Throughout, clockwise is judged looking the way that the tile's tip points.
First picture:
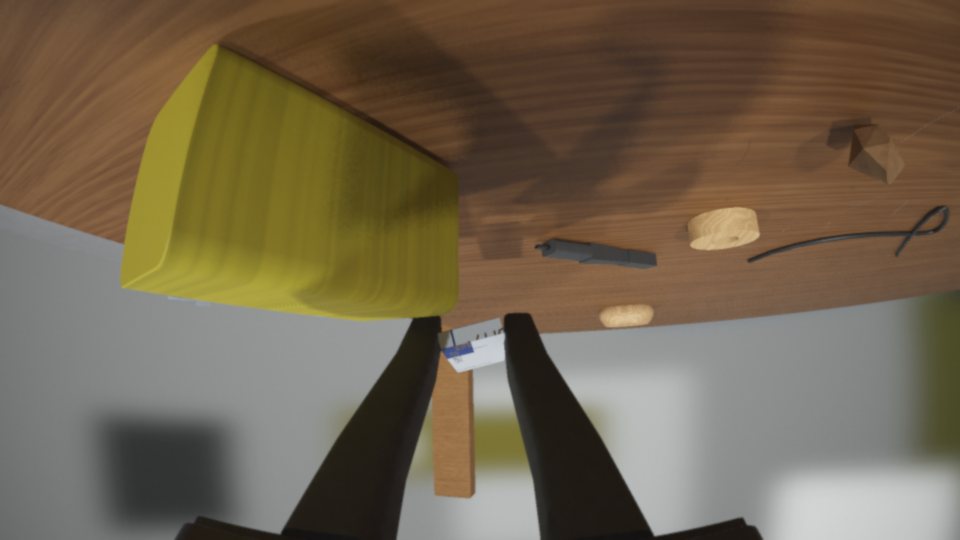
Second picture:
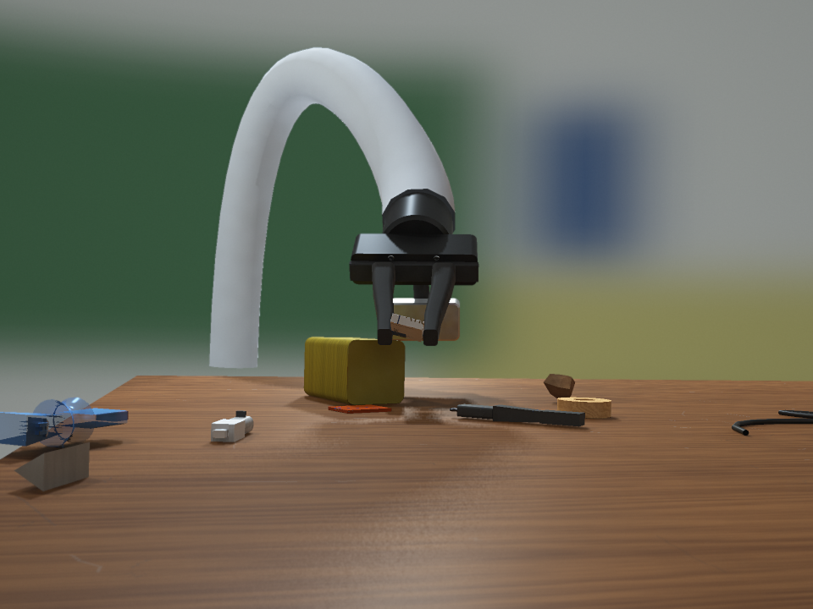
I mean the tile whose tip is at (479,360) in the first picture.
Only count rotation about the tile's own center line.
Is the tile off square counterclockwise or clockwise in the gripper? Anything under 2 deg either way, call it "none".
Counterclockwise
